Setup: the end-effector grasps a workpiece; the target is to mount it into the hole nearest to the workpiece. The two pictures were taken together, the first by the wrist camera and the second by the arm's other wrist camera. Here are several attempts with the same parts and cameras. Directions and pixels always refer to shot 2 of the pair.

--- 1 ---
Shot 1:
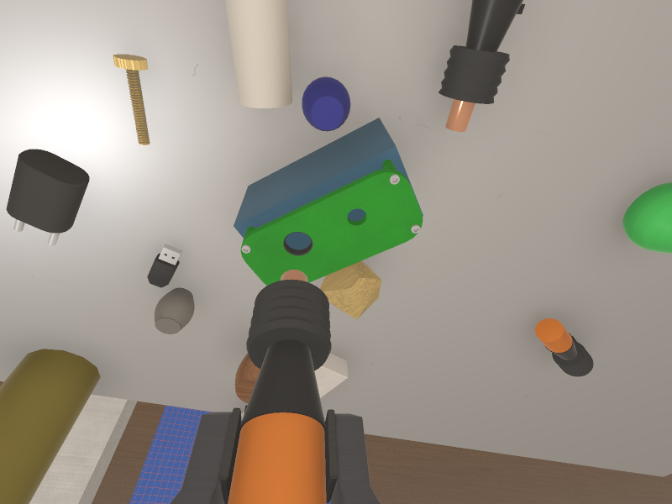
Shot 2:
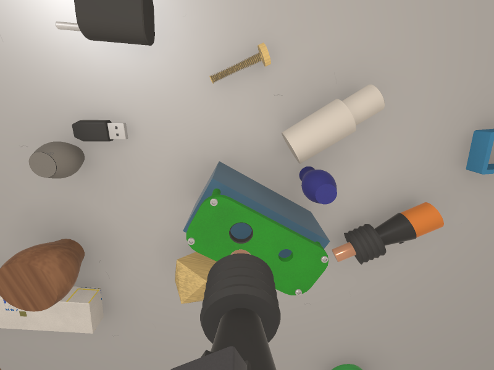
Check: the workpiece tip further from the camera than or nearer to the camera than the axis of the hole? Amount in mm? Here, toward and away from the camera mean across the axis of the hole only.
nearer, 1 mm
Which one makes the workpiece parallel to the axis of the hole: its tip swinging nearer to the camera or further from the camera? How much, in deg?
nearer, 0.2°
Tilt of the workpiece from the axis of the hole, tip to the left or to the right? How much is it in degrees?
left, 0.2°
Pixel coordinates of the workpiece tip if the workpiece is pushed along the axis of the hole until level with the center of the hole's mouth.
[240, 232]
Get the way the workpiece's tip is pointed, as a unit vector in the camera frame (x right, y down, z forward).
[-0.02, -0.31, 0.95]

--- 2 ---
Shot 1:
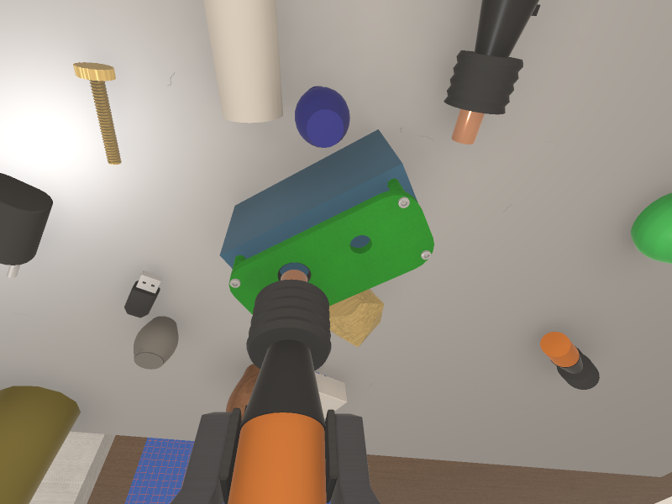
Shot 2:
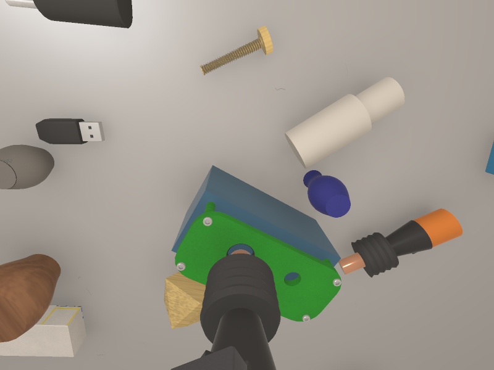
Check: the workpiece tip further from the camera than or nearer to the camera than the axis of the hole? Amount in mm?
0 mm
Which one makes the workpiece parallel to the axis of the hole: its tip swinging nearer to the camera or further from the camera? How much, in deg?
nearer, 2.3°
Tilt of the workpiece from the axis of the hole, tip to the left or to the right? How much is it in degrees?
right, 1.6°
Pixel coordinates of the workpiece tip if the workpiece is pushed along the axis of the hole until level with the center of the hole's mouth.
[240, 255]
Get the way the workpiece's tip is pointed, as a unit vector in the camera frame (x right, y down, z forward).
[-0.02, -0.31, 0.95]

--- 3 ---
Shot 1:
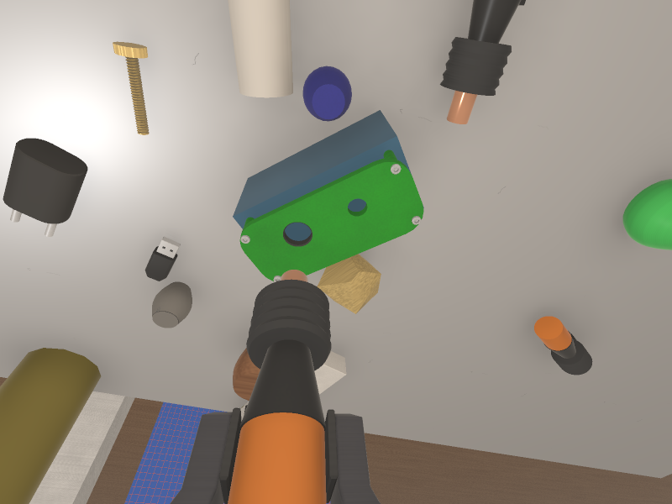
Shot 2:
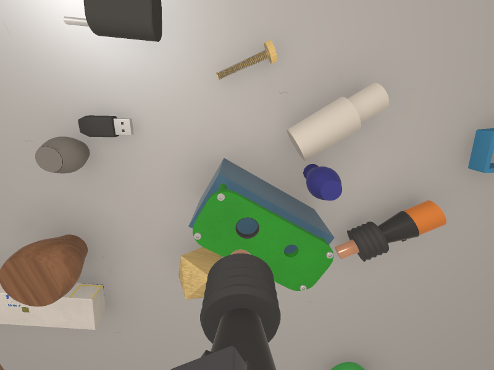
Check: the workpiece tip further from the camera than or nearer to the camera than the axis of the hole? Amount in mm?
further, 2 mm
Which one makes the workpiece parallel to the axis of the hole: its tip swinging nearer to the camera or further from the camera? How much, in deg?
0.0°
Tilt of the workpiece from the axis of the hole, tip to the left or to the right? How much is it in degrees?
0.0°
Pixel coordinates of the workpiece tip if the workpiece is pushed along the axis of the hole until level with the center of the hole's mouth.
[240, 231]
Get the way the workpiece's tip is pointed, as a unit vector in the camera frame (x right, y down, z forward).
[-0.02, -0.31, 0.95]
